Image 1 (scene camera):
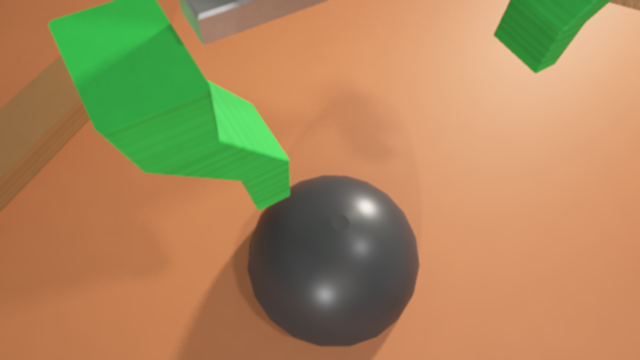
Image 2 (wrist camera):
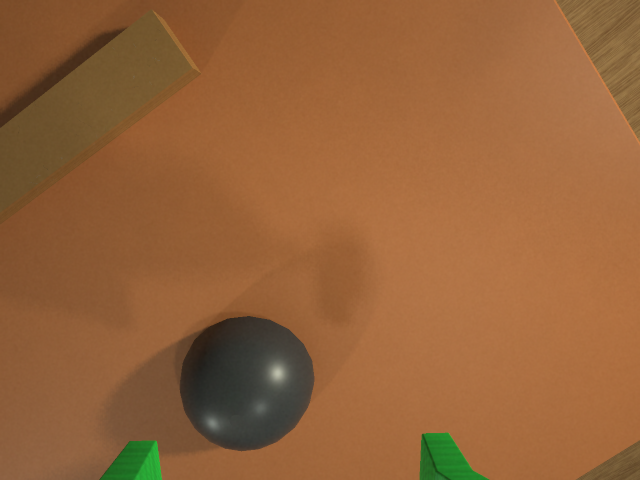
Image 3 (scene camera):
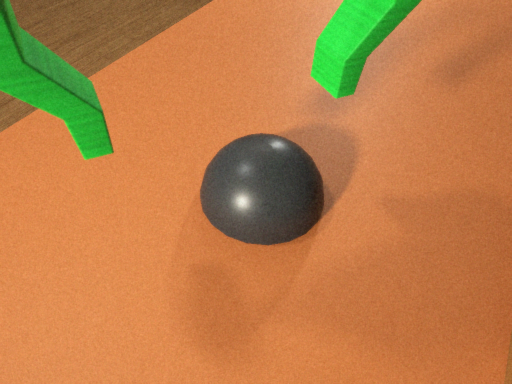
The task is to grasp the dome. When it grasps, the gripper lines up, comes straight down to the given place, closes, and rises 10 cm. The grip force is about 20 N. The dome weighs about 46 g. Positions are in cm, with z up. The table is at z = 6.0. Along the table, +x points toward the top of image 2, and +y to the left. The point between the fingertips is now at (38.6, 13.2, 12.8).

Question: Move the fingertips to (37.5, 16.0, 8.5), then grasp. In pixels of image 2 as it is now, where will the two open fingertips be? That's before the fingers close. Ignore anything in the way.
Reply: (137, 413) and (334, 408)

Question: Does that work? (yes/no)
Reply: no

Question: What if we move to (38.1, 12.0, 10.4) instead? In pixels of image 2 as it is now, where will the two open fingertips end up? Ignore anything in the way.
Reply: (214, 428) and (433, 422)

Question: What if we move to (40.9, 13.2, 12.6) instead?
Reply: (156, 403) and (422, 396)
